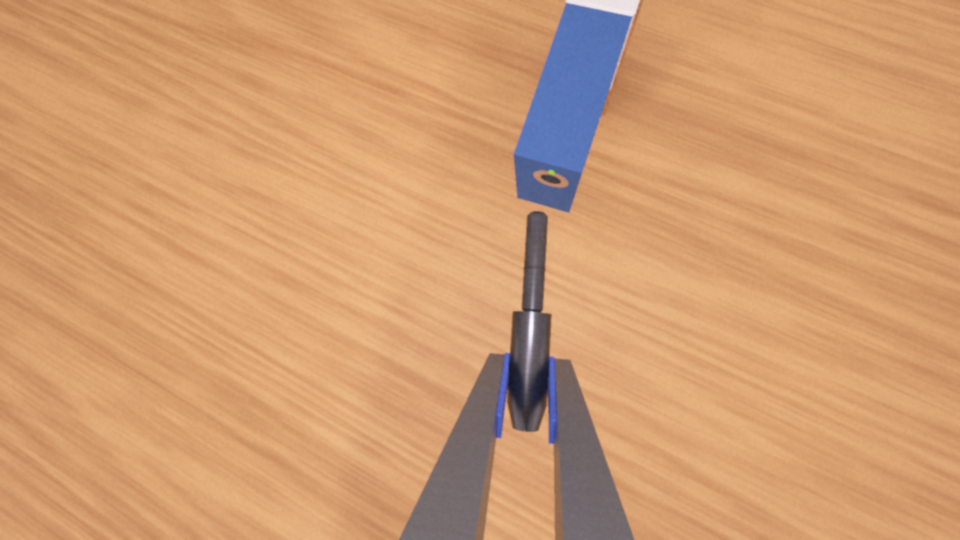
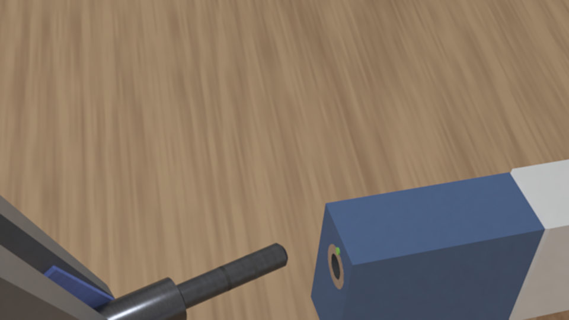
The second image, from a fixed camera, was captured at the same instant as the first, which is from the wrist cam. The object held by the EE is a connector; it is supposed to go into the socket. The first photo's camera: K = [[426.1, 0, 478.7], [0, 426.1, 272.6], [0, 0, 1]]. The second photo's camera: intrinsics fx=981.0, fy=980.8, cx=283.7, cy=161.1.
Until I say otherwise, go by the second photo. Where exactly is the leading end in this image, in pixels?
(283, 253)
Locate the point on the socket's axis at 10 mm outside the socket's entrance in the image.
(299, 273)
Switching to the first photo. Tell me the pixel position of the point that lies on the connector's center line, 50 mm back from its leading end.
(528, 383)
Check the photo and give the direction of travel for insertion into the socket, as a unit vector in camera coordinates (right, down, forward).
[0.32, -0.94, 0.12]
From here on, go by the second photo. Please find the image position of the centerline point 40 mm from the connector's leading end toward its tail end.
(137, 315)
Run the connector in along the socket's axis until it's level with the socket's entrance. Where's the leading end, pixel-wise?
(340, 242)
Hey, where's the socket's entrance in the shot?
(335, 266)
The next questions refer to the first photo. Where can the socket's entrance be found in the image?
(550, 179)
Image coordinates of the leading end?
(537, 213)
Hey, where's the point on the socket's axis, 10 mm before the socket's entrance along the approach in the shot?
(541, 207)
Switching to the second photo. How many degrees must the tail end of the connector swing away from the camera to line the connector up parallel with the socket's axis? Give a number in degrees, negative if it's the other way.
8
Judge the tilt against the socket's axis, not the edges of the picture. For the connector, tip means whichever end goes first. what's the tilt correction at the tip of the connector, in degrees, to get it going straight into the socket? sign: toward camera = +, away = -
+8°
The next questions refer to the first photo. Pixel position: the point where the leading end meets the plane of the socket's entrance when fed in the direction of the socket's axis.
(553, 167)
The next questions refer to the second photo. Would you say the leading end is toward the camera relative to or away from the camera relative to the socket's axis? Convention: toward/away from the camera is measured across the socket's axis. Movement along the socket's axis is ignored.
toward
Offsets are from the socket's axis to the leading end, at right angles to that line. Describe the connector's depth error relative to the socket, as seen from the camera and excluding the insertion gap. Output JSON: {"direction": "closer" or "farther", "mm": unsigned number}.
{"direction": "closer", "mm": 7.9}
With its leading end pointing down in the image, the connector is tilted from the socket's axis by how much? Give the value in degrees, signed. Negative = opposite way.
-12
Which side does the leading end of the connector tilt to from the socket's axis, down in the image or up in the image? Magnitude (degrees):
up, 12 degrees
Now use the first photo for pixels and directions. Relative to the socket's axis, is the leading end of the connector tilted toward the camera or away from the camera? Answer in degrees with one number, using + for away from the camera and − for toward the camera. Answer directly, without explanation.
0
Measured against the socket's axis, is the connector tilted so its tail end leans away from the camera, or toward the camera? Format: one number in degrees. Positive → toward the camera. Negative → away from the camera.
0
